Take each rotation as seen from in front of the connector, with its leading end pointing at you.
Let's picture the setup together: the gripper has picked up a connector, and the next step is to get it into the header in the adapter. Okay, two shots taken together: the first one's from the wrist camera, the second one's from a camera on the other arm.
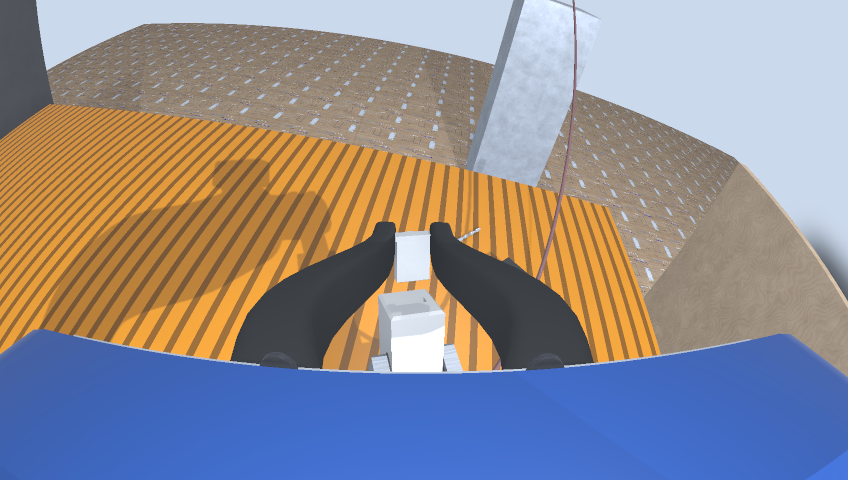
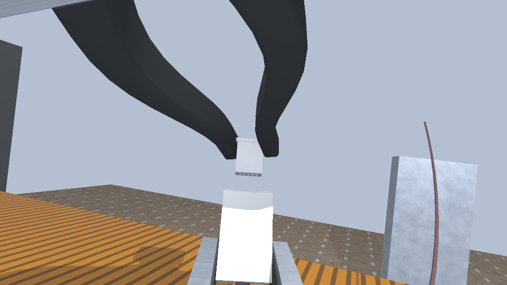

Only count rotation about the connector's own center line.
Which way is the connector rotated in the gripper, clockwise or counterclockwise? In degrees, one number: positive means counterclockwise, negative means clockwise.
-16.4
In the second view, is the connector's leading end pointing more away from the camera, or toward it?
toward
